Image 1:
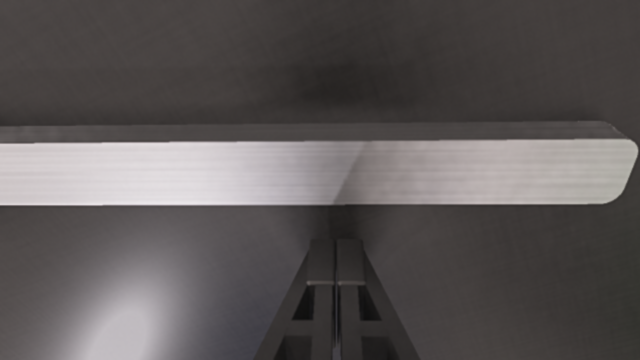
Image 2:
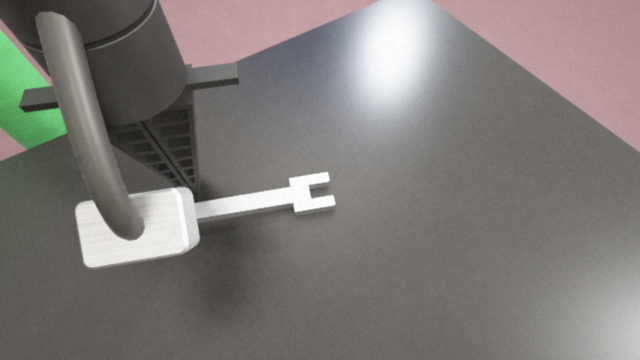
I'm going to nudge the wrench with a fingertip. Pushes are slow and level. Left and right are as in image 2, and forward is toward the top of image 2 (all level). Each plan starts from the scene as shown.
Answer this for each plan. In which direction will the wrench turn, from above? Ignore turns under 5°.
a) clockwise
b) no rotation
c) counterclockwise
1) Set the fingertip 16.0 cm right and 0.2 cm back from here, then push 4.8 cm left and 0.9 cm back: b
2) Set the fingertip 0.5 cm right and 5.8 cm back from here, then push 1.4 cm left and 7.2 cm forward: a
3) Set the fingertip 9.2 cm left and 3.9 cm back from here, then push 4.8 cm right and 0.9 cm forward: b
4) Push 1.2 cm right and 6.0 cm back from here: c
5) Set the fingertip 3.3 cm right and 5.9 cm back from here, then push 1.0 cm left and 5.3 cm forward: a
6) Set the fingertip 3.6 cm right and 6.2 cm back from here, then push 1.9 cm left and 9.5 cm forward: a
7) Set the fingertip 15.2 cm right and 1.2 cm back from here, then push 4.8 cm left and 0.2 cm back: b
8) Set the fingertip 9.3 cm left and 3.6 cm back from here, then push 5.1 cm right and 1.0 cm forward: b
